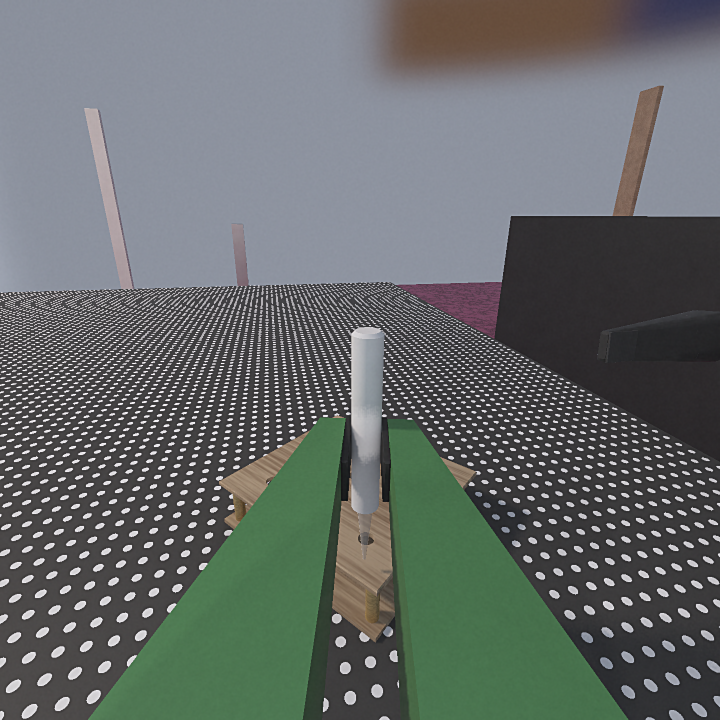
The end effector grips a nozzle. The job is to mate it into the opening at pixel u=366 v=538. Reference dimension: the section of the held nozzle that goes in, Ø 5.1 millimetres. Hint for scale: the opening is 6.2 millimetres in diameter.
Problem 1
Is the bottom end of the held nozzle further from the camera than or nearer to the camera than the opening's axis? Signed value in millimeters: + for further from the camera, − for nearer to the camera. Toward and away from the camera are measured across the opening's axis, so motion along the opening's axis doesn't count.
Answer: -13.7
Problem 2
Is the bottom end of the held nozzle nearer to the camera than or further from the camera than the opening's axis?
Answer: Nearer
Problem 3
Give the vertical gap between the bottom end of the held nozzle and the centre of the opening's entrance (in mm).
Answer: 5.2 mm
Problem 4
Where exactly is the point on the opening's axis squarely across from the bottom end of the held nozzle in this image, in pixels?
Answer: (366, 527)
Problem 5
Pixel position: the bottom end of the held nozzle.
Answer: (364, 558)
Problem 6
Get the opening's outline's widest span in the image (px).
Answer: 17 px
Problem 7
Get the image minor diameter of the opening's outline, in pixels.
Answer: 13 px
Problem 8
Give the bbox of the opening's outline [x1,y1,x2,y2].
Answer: [357, 532, 374, 545]
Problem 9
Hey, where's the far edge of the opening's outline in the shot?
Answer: (366, 532)
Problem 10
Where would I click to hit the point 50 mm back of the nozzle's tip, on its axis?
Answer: (366, 427)
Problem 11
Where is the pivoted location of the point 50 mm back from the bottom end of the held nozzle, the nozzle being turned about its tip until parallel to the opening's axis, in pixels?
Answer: (366, 427)
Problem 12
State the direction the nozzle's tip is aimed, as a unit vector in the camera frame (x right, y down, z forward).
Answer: [-0.01, 0.94, 0.35]
